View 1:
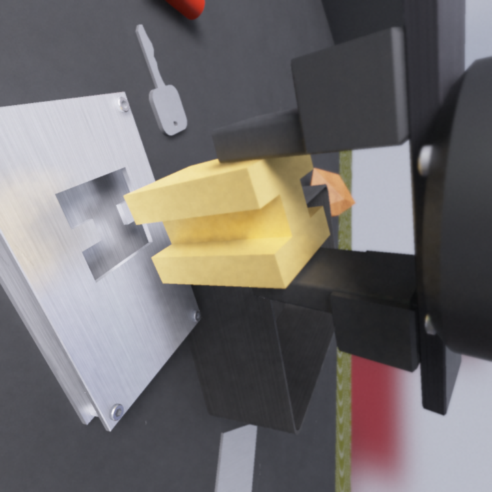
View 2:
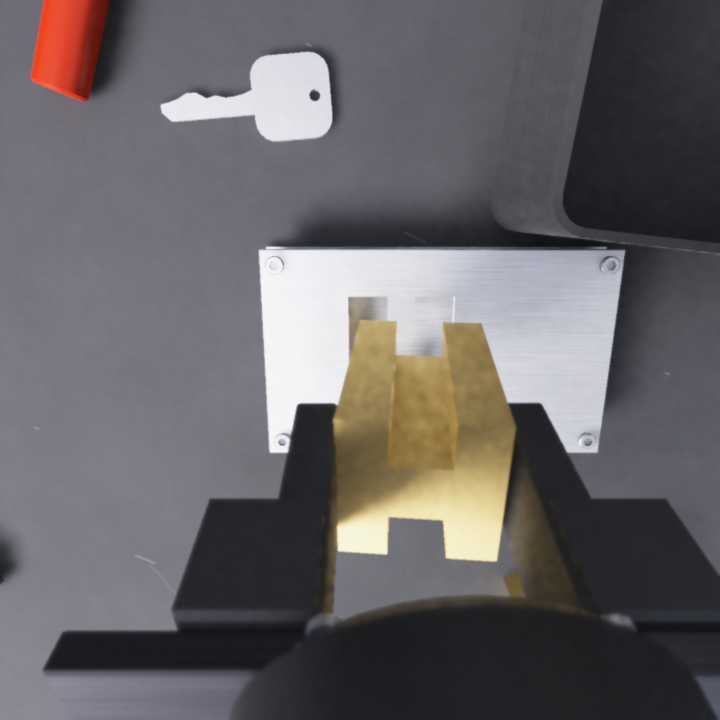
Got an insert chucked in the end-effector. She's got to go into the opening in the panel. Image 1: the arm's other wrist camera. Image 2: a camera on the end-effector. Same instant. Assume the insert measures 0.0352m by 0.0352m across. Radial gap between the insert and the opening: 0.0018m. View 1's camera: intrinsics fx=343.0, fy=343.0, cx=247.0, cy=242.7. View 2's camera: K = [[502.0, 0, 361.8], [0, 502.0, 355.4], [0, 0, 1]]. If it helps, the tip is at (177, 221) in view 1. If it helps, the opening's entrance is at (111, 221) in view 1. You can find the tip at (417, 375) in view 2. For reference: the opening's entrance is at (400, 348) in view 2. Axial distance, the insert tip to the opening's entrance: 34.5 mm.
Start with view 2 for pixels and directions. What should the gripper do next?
Swing the insert's rear end 8° right and 8° closer to the camera, pivoting on its tip. Shift the insert 3 mm left. Then slide it straight in.
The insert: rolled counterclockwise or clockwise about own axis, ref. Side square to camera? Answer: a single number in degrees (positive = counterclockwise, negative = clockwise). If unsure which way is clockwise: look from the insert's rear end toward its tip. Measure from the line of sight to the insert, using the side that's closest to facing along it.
-3
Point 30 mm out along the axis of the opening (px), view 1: (165, 216)
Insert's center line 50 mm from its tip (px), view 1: (284, 208)
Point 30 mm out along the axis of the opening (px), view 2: (407, 372)
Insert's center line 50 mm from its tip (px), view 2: (419, 481)
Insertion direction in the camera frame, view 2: [0.00, -0.27, 0.96]
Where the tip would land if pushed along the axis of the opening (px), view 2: (407, 347)
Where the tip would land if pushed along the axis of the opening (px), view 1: (114, 226)
